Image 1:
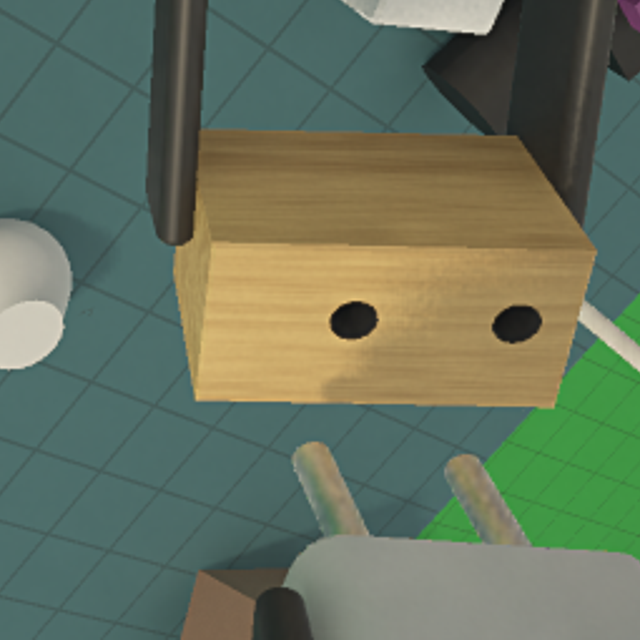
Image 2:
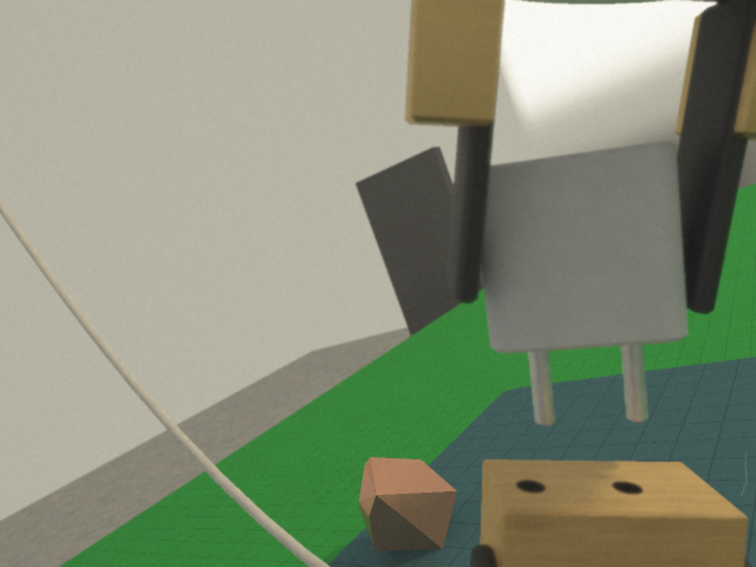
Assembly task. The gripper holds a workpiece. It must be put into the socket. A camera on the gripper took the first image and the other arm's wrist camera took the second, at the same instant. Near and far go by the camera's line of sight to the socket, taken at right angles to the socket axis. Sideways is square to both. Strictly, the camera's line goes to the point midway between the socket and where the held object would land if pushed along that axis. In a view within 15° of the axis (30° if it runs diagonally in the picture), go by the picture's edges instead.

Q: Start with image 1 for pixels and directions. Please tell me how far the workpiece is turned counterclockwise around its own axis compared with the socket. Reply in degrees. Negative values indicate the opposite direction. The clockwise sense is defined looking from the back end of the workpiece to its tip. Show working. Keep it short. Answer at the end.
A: Across its tip, its midline runs from [292, 452] to [476, 466]
Matched to the socket, that would run from [287, 467] to [481, 451]
So it's rolled about 12° clockwise
=> -12

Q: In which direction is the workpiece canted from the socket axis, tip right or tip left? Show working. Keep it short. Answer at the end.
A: Tip at [385, 459]
20 mm back along its center line: [464, 608]
If it were straight, that would be at [437, 609]
The difference has a component of 24.8 px right
At about 10.2 px/mm, that's 24.8 / 10.2 = 2.4 mm
Its back end leans asin(2.4 / 20) = 7° that way, so its tip points left
=> left

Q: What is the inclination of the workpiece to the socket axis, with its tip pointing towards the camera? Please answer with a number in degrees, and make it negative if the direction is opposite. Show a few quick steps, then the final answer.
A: If it were straight, the workpiece would be seen about 47° from end-on
It's seen about 50° from end-on
Its back end leans 50 - 47 = 3° away from the camera, so its tip points towards the camera
=> 3

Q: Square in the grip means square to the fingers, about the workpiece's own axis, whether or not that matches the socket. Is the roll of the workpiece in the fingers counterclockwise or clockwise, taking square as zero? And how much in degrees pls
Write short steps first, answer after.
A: Across its tip, its midline runs from [292, 452] to [476, 466]
Square in the fingers, that would run from [287, 468] to [481, 450]
So it's rolled about 12° clockwise
=> clockwise, 12 degrees

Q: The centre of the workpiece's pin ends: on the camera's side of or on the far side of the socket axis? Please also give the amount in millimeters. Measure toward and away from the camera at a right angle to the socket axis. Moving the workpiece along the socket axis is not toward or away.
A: far side, 8.7 mm

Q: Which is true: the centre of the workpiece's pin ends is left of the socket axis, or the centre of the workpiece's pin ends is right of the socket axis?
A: left

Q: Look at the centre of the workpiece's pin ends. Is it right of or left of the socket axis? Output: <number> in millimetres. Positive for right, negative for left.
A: -11.0

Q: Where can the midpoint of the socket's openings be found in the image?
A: [435, 322]

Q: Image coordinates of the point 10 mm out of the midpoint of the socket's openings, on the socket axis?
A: [462, 381]

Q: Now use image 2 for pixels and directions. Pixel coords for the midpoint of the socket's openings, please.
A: [579, 487]

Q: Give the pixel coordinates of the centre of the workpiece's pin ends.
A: [590, 421]

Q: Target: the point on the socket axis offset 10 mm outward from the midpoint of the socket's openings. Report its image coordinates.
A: [581, 438]

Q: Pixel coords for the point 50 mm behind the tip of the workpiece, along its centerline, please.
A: [570, 189]

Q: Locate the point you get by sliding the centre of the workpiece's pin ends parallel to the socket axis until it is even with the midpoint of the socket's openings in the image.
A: [588, 460]

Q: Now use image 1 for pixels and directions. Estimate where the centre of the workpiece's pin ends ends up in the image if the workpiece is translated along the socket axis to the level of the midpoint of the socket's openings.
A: [366, 404]

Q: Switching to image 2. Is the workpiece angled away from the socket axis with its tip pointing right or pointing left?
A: right
